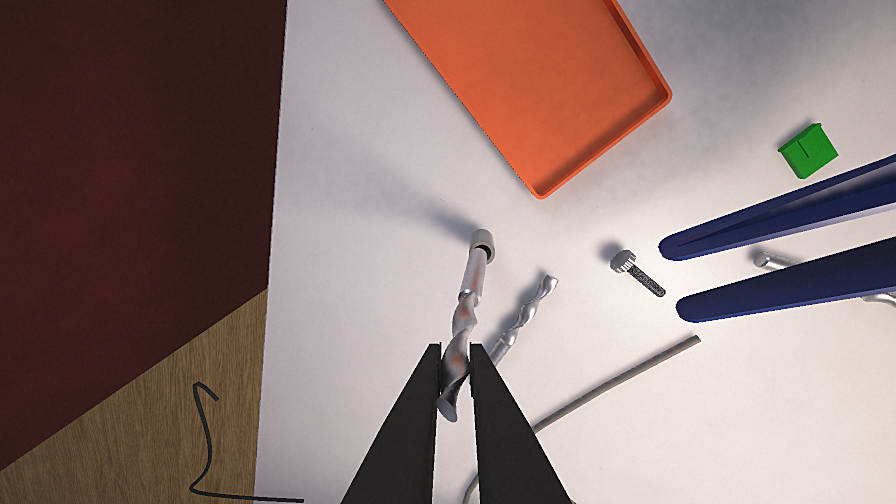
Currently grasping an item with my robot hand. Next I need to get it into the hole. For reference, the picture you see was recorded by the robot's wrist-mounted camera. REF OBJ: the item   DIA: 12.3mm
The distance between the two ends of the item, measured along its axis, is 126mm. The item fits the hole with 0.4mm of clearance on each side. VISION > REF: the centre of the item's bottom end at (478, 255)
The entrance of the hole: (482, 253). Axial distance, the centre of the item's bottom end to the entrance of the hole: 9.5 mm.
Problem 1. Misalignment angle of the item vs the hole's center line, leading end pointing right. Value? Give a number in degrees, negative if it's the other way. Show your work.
Leading end at (478, 255)
50 mm back along its center line: (470, 293)
If it were straight, that would be at (478, 285)
The difference has a component of 7.6 px left
At about 1.84 px/mm, that's 7.6 / 1.84 = 4.1 mm
Its tail end leans asin(4.1 / 50) = 5° that way, so its leading end points right
Final answer: 5

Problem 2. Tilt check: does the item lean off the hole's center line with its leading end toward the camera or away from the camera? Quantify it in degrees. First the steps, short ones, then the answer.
If it were straight, the item would be seen about 19° from end-on
It's seen about 25° from end-on
Its tail end leans 25 - 19 = 6° away from the camera, so its leading end points toward the camera
Final answer: toward, 6°
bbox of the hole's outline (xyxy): [472, 244, 491, 262]
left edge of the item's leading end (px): (471, 255)
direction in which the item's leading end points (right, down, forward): [0.15, -0.42, 0.89]
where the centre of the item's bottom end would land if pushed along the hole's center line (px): (478, 251)
